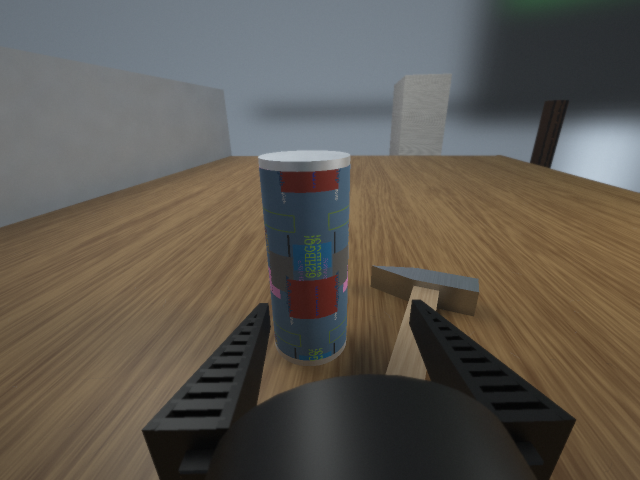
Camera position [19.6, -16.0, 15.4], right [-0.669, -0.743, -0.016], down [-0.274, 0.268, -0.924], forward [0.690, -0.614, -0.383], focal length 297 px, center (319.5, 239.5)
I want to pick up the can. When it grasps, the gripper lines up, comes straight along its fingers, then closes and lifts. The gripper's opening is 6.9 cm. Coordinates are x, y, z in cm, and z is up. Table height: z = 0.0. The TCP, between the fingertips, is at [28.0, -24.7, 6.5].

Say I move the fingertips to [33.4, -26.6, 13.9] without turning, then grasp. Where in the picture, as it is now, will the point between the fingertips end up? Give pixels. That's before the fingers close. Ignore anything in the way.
[296, 147]

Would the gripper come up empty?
No

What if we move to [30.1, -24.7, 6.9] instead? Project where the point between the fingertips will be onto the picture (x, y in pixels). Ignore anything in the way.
[312, 290]

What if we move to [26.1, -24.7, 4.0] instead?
[368, 375]

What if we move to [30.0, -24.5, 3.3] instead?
[311, 346]

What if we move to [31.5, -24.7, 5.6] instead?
[297, 299]

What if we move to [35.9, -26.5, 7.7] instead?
[277, 238]

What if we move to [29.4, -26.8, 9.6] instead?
[348, 236]

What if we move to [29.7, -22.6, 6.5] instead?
[285, 316]

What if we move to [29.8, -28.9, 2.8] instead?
[363, 320]
